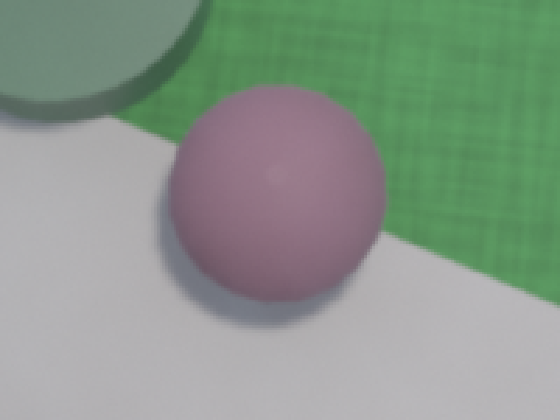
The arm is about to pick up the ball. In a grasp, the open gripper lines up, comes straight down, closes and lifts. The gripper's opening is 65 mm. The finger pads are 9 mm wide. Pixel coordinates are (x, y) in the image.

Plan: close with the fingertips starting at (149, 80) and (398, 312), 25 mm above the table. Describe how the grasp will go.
It's held firmly, and lifts cleanly.
